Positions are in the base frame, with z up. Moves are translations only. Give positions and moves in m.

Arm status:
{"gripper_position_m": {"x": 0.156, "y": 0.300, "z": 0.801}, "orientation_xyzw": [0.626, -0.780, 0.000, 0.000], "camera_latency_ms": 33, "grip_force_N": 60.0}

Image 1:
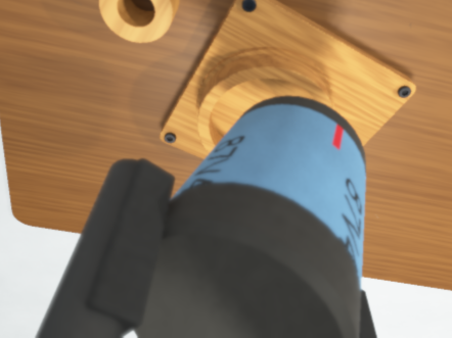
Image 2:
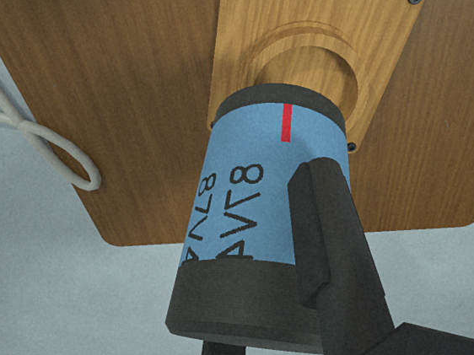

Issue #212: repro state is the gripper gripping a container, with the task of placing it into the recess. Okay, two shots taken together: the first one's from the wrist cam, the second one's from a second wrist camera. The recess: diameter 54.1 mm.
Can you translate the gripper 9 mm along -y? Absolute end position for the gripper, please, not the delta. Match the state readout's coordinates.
{"x": 0.156, "y": 0.291, "z": 0.801}
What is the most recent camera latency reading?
33 ms
